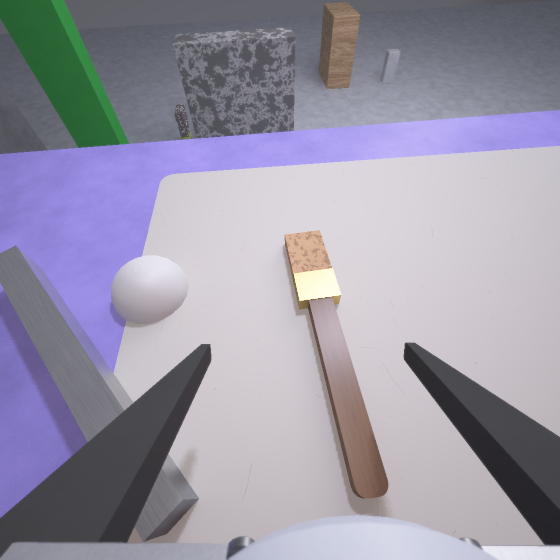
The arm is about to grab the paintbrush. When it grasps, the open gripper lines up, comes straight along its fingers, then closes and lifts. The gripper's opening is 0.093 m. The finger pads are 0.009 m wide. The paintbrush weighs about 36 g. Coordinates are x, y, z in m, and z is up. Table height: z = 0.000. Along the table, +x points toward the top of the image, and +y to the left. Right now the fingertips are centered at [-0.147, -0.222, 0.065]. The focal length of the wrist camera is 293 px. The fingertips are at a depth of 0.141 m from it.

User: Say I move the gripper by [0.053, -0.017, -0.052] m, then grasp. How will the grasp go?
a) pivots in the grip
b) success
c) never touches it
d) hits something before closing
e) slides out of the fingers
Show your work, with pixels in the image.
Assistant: Open fingertips: [259, 310] and [386, 309]
Their height above the table: 0.013 m
Way in: clear.
The fingers overlap it by 0.004 m from their tips.
Width at the pads: 0.018 m
Once gripped, the pads press on it about 10° from head-on.
Weight: about 36 g
Center of mass: [323, 316]
The pads can hold that.
Answer: b
